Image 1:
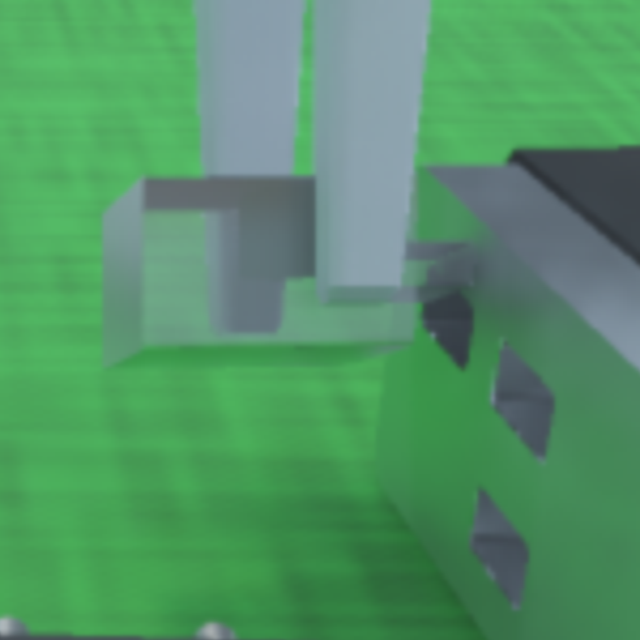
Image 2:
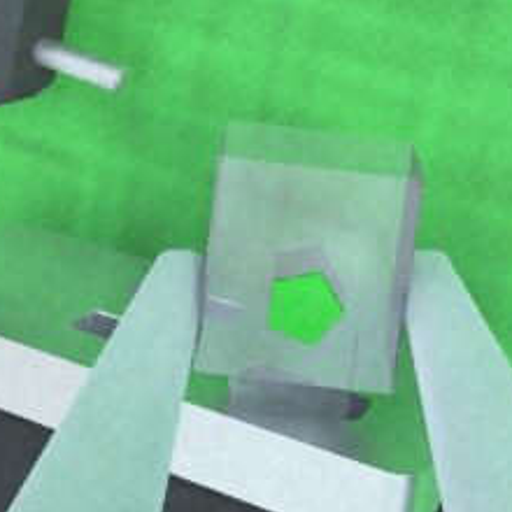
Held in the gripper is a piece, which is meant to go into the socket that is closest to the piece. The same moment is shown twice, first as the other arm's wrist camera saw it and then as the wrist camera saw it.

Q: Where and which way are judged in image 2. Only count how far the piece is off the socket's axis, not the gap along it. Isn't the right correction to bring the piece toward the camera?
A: No

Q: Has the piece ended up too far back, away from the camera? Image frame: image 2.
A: No

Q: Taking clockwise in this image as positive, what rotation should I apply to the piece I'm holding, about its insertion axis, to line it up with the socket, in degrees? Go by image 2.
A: +23.1°

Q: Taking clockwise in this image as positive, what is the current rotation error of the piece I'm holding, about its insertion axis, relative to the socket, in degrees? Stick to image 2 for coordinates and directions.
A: -23.1°

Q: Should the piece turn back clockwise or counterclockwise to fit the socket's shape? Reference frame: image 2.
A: clockwise

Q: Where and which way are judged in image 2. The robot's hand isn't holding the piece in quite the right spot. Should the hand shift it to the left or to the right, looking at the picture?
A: It should shift it to the right.

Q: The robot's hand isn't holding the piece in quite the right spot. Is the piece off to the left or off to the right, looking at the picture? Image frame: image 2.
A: It's off to the left.

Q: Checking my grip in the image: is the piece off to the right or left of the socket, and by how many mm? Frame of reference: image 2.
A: Left, 1.7 mm
